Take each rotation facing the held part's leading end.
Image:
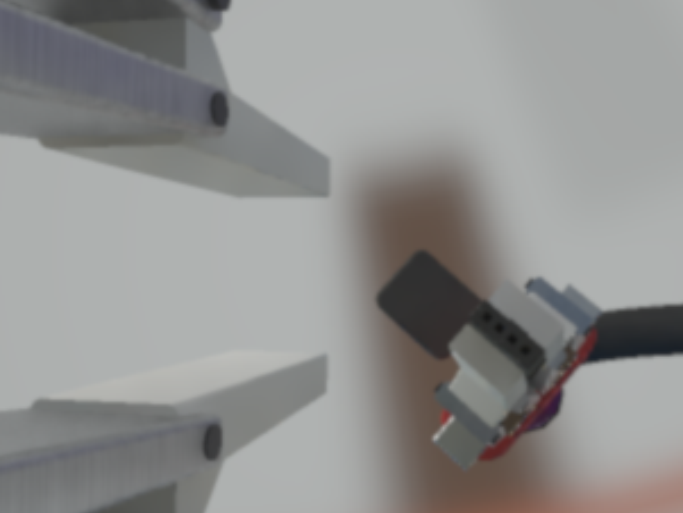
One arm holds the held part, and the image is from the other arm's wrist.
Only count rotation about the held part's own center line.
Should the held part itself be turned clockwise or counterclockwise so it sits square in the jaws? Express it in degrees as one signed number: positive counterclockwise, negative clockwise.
0
